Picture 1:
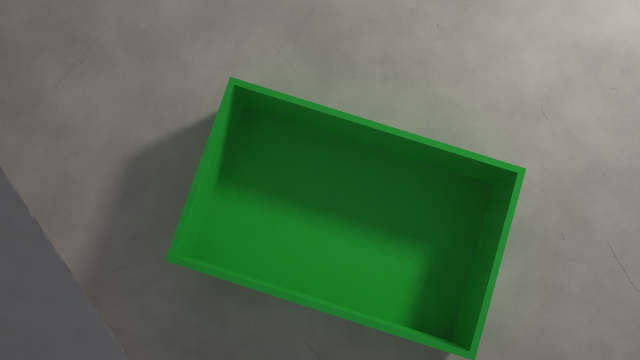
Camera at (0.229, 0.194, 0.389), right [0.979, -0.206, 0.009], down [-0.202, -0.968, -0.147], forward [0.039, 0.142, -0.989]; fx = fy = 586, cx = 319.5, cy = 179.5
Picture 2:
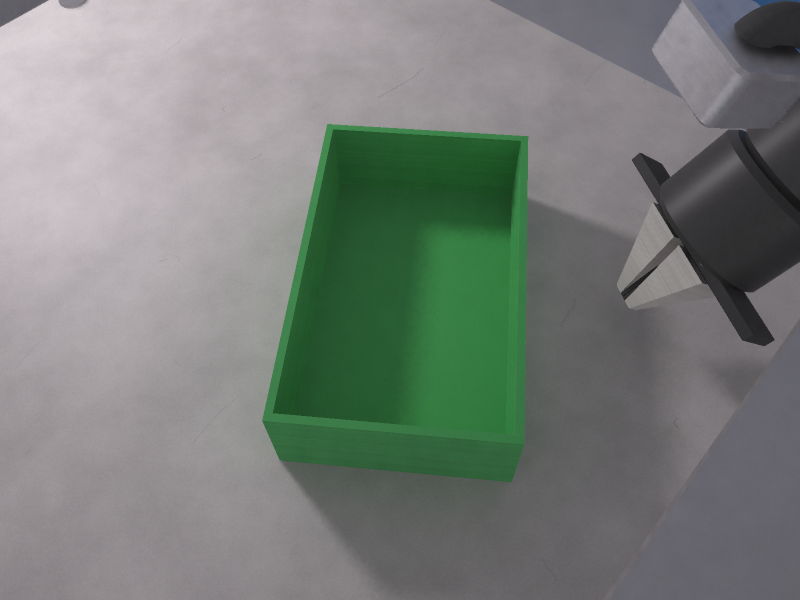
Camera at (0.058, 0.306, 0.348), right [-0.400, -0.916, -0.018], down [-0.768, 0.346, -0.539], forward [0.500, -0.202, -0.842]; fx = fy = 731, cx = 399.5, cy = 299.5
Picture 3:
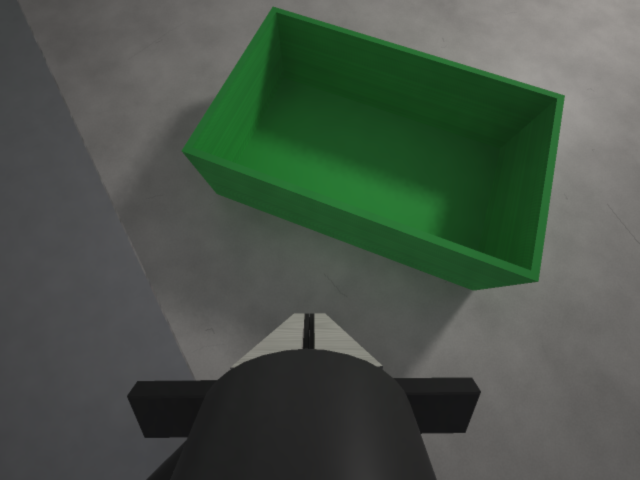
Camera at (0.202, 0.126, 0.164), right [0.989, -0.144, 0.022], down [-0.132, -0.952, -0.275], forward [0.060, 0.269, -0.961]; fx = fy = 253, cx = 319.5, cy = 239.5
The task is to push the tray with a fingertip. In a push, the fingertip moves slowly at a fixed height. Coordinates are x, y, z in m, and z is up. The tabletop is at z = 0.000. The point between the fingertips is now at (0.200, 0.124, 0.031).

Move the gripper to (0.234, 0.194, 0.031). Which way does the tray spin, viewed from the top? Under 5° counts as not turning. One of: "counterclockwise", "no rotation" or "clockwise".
no rotation

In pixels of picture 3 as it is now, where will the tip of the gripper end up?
(351, 184)
